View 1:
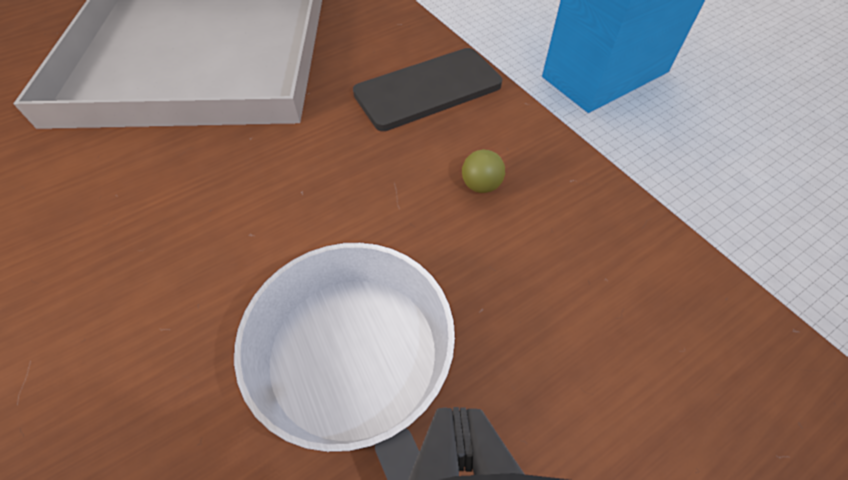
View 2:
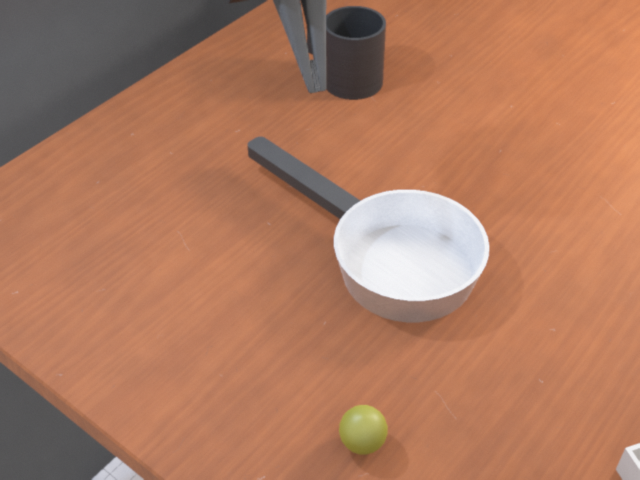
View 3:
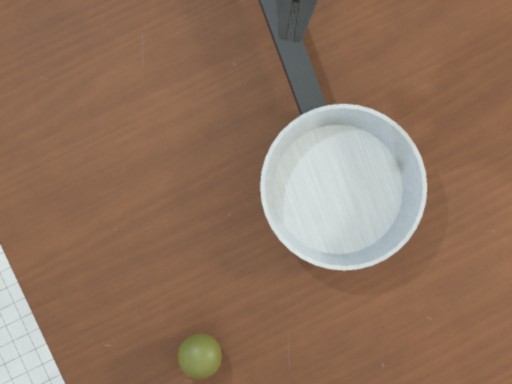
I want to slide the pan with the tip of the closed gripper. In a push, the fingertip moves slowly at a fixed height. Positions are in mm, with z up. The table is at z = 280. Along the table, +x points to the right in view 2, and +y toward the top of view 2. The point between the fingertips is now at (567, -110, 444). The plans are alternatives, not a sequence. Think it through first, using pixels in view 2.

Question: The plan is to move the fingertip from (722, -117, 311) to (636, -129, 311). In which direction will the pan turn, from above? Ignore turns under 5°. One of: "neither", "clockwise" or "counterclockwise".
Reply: Center of mass: (398, 254)
Path: (482, 210) to (392, 219)
Looking along the push, its line passes 29 mm right of the center of mass.
Pushing on the right turns it counterclockwise.
Answer: counterclockwise

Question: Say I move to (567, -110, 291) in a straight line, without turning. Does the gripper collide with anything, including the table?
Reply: Path of the gripper's tip: (317, 92) to (319, 220)
Height above the table: 164 mm to 11 mm
After 130 mm, a finger hits the pan at (325, 198).
Answer: Yes.

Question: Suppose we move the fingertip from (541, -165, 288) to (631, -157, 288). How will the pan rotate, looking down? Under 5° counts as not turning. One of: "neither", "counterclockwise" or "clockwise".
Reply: Center of mass: (398, 254)
Path: (290, 265) to (387, 258)
Looking along the push, its line passes 1 mm left of the center of mass.
That leaves almost no lever to turn it.
Answer: neither

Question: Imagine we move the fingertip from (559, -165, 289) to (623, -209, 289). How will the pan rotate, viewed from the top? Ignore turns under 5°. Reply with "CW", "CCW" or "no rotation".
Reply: Center of mass: (398, 254)
Path: (310, 264) to (381, 300)
Looking along the push, its line passes 54 mm right of the center of mass.
Pushing on the right turns it counterclockwise.
Answer: CCW
